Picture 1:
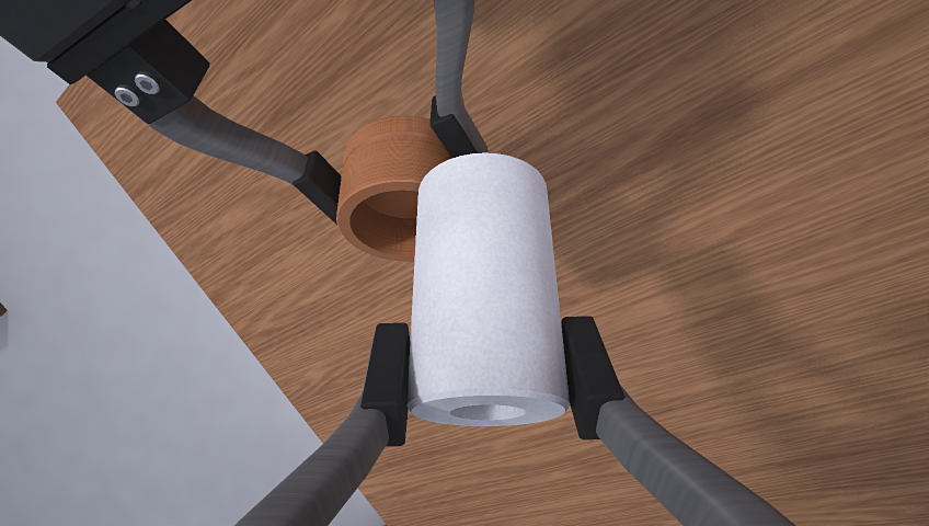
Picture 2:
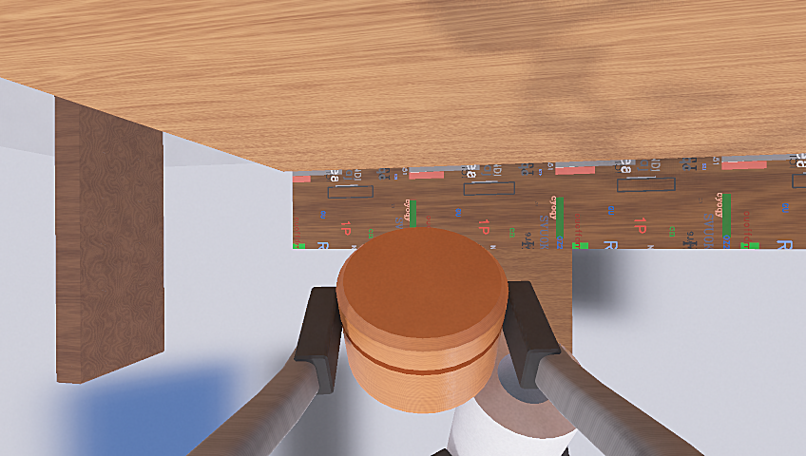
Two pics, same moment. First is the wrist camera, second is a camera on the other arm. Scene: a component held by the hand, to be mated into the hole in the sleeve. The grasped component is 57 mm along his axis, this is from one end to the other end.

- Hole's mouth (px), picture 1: x=406, y=226
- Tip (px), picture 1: x=482, y=197
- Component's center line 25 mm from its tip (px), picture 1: x=484, y=279
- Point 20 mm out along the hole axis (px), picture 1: x=404, y=281
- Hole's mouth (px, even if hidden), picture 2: x=420, y=343
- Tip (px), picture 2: x=526, y=376
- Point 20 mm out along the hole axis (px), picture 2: x=420, y=381
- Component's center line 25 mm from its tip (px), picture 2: x=509, y=418
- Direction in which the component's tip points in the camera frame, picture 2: [0.02, -0.77, -0.64]
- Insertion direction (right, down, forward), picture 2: [-0.03, -0.79, -0.62]
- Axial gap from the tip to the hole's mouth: 6 mm
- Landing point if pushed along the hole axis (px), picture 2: x=530, y=364
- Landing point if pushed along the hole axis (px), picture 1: x=481, y=180
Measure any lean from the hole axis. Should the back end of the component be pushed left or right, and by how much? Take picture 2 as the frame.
Right, 3°
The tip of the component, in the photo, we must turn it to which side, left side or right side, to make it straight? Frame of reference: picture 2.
left
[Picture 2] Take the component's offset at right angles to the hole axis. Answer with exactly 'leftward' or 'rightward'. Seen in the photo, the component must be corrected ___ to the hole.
leftward
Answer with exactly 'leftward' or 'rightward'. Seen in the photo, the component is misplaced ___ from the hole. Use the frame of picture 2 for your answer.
rightward
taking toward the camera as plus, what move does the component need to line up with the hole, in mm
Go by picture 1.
-21 mm
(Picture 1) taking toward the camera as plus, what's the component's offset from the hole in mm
+21 mm
